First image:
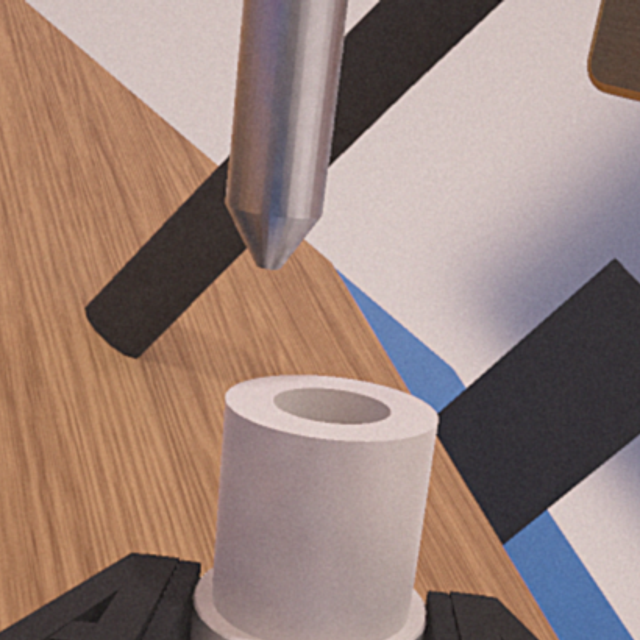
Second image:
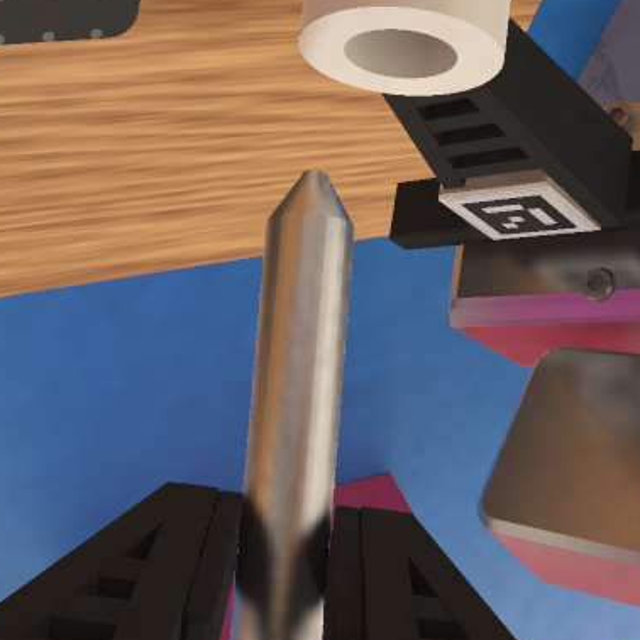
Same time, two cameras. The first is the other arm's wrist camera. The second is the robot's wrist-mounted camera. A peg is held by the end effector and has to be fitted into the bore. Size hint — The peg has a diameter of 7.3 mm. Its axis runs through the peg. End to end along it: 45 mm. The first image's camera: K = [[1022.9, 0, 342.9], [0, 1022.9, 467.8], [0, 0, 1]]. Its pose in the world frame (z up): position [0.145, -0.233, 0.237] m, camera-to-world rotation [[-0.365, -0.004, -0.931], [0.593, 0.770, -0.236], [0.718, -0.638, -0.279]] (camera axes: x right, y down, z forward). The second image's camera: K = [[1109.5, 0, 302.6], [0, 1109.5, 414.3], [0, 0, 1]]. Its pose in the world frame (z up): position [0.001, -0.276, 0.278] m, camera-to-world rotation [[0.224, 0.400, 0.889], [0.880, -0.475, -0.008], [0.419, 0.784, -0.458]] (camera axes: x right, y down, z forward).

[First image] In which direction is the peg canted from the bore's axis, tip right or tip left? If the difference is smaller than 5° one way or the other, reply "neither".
neither
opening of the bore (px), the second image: x=400, y=55
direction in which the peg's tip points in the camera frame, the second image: [0.08, -0.99, 0.09]
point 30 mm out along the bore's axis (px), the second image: x=358, y=419
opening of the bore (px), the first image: x=332, y=405
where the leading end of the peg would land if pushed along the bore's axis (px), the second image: x=328, y=59
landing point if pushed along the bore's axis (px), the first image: x=258, y=390
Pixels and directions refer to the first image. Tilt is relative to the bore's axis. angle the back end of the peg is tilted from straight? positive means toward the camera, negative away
+1.5°
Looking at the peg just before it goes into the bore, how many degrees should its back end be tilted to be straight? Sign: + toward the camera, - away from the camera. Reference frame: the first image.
-1.5°
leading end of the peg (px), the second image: x=315, y=173
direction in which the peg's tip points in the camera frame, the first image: [-0.13, 0.92, 0.37]
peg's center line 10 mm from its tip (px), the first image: x=282, y=131
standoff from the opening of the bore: 10 mm
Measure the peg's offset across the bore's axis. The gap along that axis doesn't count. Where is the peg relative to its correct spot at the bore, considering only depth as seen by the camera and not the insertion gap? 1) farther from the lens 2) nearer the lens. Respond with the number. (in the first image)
1
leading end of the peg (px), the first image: x=268, y=266
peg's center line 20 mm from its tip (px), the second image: x=294, y=413
